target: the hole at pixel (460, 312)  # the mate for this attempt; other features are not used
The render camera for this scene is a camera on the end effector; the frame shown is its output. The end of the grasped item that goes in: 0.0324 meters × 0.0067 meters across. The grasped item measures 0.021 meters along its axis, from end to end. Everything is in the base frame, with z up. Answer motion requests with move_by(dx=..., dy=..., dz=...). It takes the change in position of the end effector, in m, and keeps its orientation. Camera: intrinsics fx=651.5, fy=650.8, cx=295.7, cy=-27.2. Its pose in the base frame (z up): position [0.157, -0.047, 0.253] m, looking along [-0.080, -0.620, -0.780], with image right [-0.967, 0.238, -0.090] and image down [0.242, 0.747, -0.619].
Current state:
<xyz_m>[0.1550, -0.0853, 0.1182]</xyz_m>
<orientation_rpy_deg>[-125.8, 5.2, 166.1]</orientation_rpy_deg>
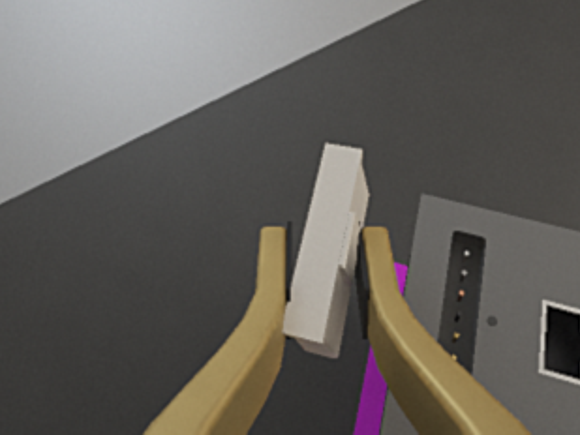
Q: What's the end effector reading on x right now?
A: 0.1550 m
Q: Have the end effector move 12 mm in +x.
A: move_by(dx=0.0120, dy=0.0000, dz=0.0000)
